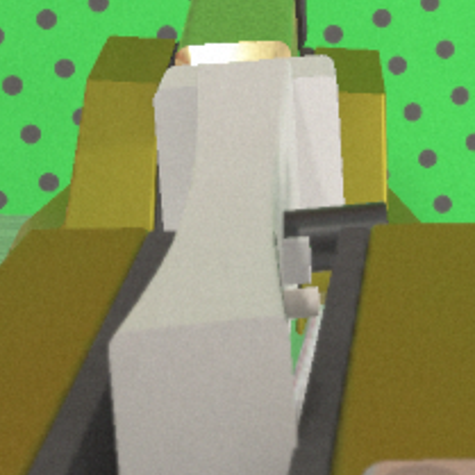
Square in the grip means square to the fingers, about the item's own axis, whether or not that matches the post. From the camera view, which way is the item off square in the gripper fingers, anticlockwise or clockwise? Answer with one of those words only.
anticlockwise
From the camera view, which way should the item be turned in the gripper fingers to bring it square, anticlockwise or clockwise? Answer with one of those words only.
clockwise
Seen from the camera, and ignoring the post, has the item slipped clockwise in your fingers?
No
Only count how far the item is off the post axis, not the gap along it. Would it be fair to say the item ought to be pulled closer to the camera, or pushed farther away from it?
pushed
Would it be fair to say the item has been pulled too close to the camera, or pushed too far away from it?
pulled
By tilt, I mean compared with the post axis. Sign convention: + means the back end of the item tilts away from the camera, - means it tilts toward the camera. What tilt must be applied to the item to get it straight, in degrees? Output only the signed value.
+10
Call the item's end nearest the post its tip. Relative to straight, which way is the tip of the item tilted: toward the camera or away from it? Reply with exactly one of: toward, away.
away
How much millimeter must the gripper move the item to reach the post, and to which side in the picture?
2 mm to the left
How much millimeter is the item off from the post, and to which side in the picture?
2 mm to the right
